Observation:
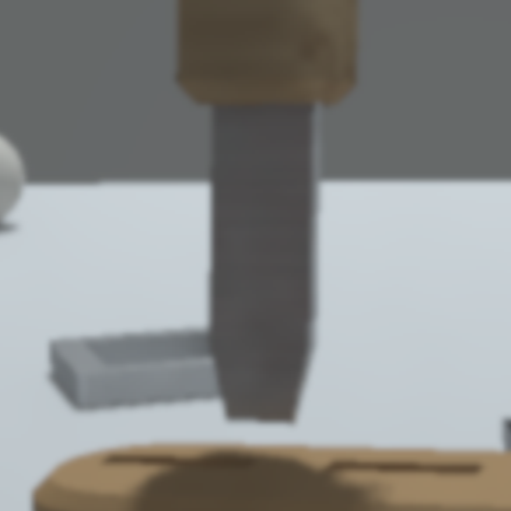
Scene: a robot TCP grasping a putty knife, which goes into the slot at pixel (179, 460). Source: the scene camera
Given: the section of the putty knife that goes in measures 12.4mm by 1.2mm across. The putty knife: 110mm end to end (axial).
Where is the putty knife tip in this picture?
(260, 422)
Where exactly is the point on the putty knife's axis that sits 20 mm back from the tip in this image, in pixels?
(264, 217)
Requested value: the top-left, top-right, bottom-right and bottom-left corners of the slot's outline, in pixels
(98, 463), (113, 454), (259, 458), (247, 467)
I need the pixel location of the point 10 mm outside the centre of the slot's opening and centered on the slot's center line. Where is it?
(174, 359)
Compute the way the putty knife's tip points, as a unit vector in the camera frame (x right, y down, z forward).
[-0.02, 1.00, 0.00]
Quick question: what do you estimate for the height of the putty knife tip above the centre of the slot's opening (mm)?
2.8
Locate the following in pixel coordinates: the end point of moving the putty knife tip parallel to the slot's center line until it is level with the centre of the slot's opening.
(261, 450)
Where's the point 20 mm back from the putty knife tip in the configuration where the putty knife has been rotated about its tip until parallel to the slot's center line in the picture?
(251, 219)
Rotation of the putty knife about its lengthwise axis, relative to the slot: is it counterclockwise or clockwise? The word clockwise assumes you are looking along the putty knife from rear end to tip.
Clockwise
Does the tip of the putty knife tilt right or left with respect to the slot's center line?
Left
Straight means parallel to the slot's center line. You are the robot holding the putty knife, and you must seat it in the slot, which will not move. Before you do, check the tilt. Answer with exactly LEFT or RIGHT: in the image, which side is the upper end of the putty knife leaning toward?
RIGHT
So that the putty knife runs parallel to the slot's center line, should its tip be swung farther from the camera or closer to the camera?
Farther
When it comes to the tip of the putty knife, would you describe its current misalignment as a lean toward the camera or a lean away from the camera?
Toward
